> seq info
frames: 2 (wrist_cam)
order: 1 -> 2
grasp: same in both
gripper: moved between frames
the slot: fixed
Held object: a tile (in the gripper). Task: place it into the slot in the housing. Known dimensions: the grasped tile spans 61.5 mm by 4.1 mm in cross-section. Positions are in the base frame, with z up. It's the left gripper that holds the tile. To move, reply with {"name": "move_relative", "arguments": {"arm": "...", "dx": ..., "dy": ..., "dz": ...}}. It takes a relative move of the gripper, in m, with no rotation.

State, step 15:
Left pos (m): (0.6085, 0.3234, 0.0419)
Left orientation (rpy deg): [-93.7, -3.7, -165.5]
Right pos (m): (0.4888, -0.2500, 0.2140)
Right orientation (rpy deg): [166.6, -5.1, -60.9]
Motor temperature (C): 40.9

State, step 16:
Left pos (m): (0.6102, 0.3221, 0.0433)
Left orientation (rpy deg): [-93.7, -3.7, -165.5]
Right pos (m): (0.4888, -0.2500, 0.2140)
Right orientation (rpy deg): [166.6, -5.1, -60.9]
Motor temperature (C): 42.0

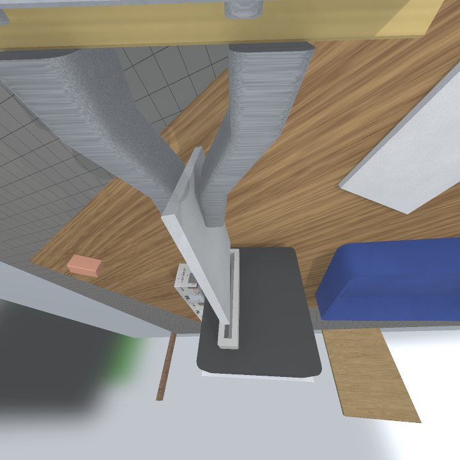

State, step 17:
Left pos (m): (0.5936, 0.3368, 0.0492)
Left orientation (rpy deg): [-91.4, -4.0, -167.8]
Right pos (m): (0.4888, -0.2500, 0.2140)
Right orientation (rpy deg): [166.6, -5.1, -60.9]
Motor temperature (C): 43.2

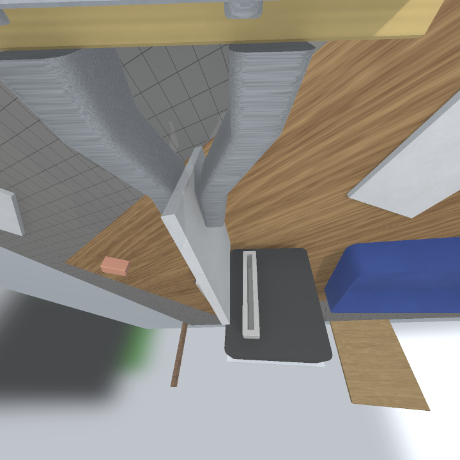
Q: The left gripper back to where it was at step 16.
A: {"name": "move_relative", "arguments": {"arm": "left", "dx": 0.0166, "dy": -0.0147, "dz": -0.0059}}
